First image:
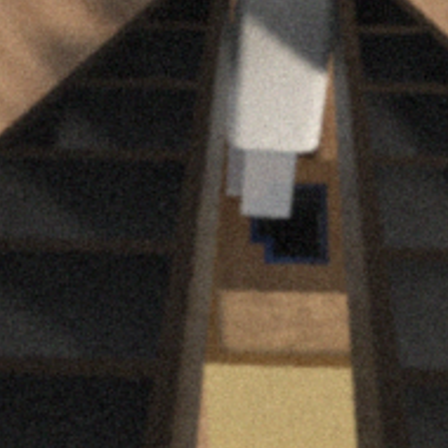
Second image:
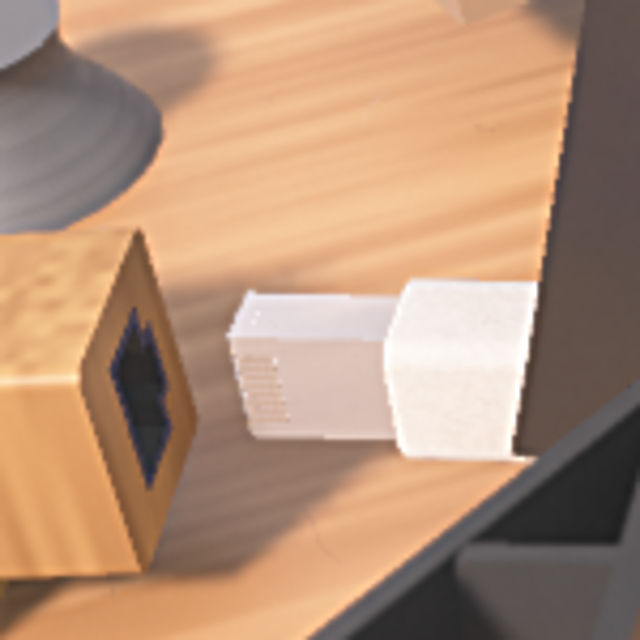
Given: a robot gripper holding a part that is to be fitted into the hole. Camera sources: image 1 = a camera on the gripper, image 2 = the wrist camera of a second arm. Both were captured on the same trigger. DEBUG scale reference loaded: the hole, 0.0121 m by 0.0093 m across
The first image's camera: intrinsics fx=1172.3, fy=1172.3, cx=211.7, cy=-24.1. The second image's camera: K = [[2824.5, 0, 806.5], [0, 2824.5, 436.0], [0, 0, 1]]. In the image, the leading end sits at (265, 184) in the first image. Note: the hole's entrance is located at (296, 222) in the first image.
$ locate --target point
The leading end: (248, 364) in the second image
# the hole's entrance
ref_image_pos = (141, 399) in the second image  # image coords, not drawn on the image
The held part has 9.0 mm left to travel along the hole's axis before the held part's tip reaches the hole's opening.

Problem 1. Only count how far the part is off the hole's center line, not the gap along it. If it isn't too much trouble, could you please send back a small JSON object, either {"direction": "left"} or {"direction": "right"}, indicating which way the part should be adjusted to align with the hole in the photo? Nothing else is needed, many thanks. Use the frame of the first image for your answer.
{"direction": "right"}
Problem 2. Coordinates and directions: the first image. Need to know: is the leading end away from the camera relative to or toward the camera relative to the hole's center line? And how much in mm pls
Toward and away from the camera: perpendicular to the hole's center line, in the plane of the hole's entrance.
0 mm
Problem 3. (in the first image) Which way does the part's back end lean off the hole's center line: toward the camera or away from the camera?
Away
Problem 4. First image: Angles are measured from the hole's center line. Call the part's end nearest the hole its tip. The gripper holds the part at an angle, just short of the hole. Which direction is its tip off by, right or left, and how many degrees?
Left, 4 degrees
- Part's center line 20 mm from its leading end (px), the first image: (275, 88)
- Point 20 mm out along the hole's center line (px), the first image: (299, 137)
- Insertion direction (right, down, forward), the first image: [0.03, 0.73, 0.69]
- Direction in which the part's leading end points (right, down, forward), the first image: [-0.03, 0.75, 0.66]
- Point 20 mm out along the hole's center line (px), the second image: (355, 389)
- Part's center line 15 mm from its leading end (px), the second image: (406, 369)
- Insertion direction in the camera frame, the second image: [-0.99, 0.04, 0.10]
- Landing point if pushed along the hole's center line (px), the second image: (153, 369)
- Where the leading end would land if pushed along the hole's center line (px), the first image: (265, 220)
